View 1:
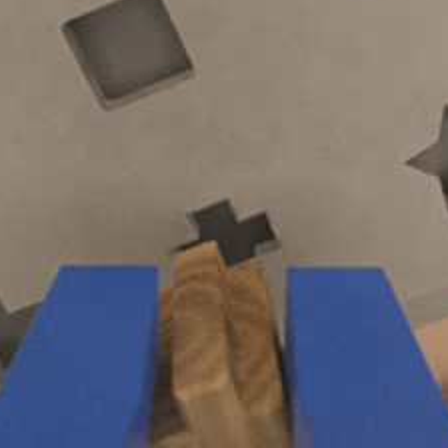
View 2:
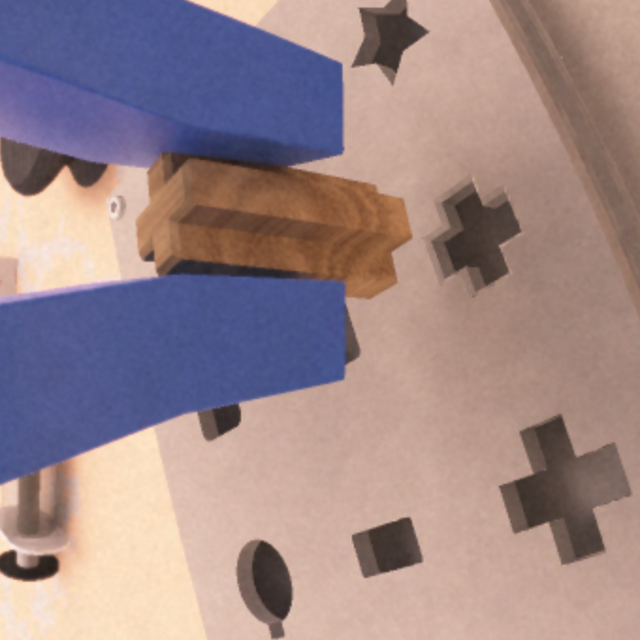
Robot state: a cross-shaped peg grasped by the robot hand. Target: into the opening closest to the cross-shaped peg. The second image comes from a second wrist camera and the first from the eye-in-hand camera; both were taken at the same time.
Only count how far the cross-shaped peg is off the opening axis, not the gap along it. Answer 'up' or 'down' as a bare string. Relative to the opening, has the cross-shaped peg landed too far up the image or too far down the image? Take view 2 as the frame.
down
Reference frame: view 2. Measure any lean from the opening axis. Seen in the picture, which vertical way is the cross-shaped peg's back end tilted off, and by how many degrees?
Up, 2°
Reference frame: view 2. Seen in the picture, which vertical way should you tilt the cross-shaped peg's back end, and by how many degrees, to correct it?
Down, 2°
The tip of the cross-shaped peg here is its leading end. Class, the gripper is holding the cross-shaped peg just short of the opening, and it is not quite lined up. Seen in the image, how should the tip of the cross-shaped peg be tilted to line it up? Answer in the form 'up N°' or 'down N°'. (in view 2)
up 2°
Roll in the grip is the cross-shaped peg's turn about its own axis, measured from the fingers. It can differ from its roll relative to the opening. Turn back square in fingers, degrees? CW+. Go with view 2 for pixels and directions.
+20°
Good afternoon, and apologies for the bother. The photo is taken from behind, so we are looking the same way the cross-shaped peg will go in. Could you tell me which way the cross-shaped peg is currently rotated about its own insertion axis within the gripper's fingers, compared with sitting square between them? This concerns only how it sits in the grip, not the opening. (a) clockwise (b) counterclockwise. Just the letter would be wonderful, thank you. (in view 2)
b
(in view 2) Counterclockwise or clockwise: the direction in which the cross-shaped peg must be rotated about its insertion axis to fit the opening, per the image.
counterclockwise
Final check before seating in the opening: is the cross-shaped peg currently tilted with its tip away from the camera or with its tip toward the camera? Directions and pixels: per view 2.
It is tilted with its tip 7° toward the camera.
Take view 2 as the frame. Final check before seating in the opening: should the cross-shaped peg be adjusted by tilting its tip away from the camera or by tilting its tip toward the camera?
It should be adjusted by tilting its tip 7° away from the camera.
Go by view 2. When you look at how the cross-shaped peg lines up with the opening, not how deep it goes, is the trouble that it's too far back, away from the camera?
Yes
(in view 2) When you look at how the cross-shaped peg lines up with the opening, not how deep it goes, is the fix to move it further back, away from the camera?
No
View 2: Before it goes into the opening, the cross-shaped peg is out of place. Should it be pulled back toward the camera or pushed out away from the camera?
Pulled back
